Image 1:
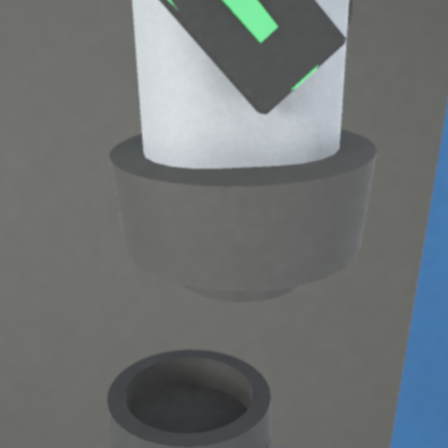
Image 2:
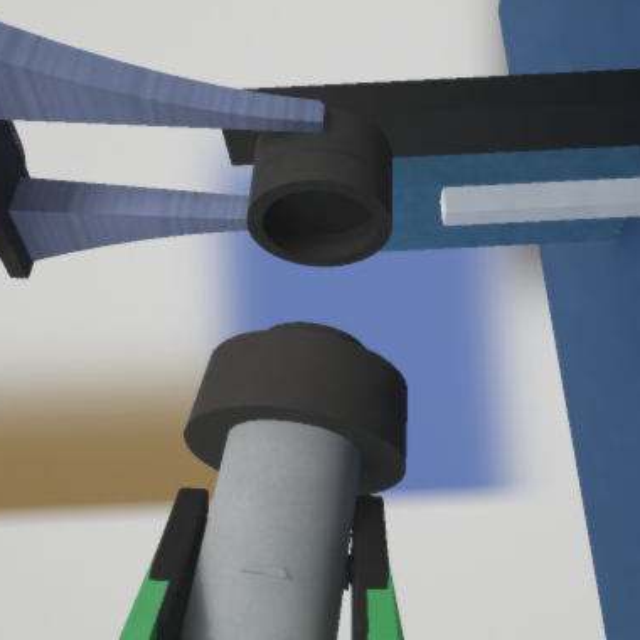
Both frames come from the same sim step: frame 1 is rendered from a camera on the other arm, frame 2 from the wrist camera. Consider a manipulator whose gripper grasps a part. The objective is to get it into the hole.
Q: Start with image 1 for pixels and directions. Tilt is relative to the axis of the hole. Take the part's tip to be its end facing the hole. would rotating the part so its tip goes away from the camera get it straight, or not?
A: no
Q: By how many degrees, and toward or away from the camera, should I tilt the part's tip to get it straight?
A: 6 degrees, toward the camera.
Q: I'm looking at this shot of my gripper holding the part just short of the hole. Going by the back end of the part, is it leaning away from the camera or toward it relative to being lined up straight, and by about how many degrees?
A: Toward the camera, 6°
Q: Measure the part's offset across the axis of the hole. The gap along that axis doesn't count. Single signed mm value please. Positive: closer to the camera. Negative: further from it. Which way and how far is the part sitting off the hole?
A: -1
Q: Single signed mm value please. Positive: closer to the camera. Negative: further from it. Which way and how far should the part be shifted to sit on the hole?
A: 1
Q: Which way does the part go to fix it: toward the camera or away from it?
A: Toward the camera, 1 mm.
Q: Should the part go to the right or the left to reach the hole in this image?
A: The left
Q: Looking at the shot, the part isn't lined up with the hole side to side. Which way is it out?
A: Right
